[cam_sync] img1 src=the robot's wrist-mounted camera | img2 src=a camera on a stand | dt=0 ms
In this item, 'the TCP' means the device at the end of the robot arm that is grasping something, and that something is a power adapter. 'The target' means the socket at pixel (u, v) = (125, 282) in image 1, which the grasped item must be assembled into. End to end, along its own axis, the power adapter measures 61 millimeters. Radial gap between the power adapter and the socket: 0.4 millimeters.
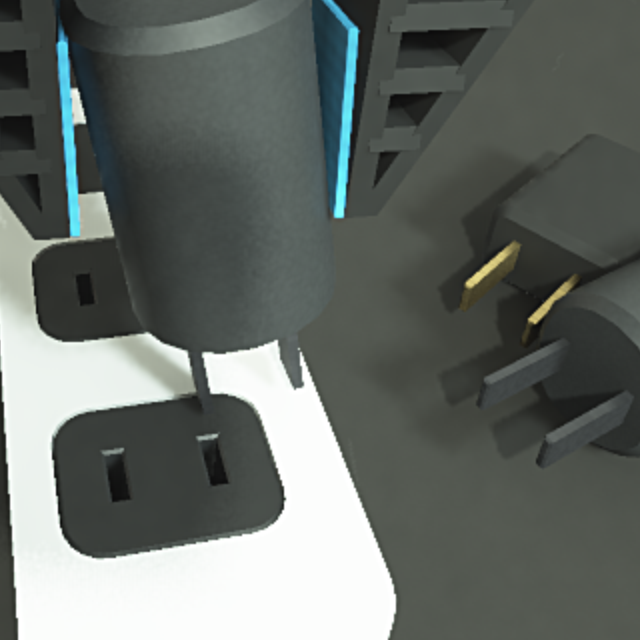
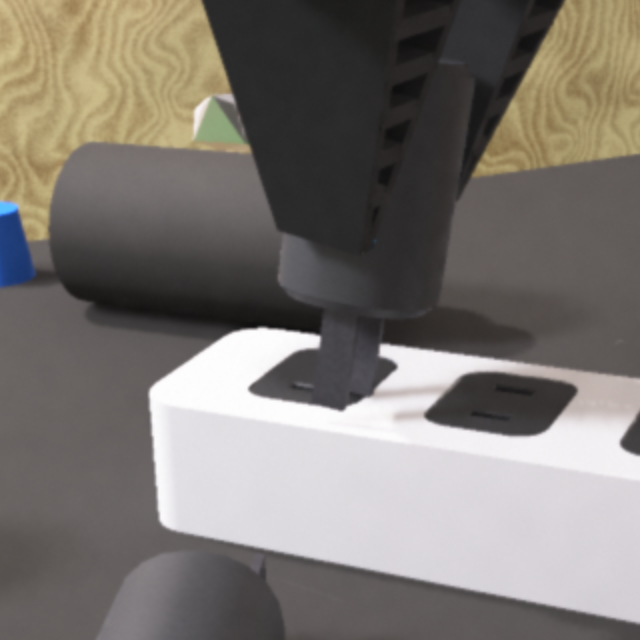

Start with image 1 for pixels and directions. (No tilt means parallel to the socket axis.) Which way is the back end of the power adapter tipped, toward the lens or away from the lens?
Away from the lens
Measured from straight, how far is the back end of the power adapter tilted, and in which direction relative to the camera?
3°, away from the camera
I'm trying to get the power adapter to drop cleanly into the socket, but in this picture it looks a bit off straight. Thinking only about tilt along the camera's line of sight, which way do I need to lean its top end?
Toward the camera
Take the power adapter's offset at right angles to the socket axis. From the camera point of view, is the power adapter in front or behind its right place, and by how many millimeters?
In front, 21.9 mm
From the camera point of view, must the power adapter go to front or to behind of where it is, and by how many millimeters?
To behind, 21.9 mm
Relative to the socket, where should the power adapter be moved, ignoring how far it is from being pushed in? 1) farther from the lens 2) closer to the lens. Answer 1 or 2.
1
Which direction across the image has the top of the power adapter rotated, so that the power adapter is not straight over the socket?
Left
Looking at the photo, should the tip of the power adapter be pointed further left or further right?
It should be pointed further left.
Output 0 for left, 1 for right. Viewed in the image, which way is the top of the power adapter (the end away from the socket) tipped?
0
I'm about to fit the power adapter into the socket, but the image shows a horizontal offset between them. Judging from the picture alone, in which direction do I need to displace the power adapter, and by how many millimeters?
Left, 18.7 mm.
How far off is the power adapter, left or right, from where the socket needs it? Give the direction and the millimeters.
18.7 mm right
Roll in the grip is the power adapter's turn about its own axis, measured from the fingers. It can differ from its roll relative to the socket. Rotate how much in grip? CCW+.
-5°
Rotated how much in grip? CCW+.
+5°
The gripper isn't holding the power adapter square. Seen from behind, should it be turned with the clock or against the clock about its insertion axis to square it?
It should be turned with the clock.
